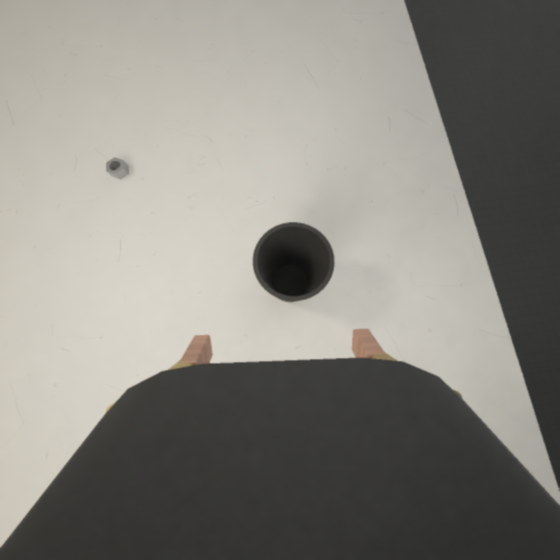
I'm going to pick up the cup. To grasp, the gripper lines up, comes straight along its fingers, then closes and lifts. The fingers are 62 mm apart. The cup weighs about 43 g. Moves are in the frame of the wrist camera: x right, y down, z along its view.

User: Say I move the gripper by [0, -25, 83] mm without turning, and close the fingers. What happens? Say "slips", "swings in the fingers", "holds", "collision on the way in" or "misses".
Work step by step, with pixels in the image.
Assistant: Open fingertips: [240, 285] and [321, 282]
Their height above the table: 71 mm
Way in: a finger hits the cup at [325, 286].
Answer: collision on the way in
